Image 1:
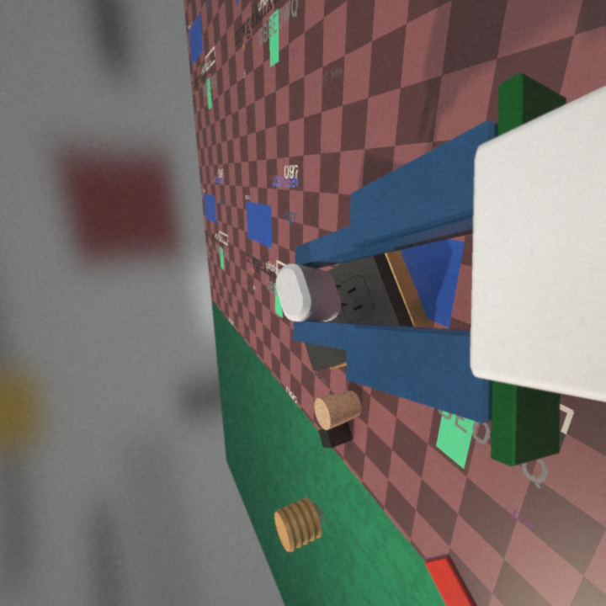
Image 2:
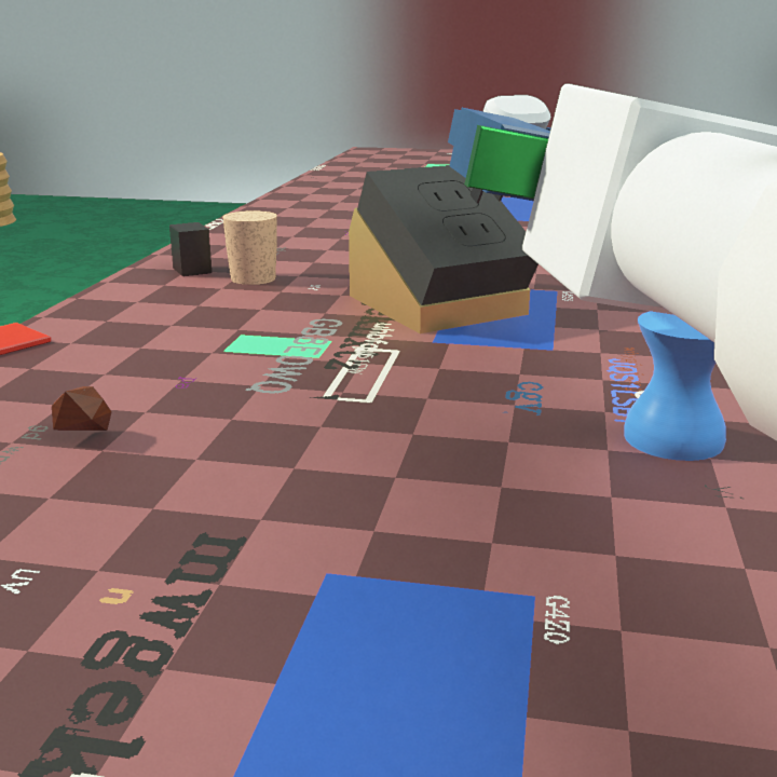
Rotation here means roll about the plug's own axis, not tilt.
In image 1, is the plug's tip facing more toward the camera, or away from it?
away

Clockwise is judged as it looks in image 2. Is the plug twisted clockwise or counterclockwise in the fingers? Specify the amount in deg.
counterclockwise, 23 degrees
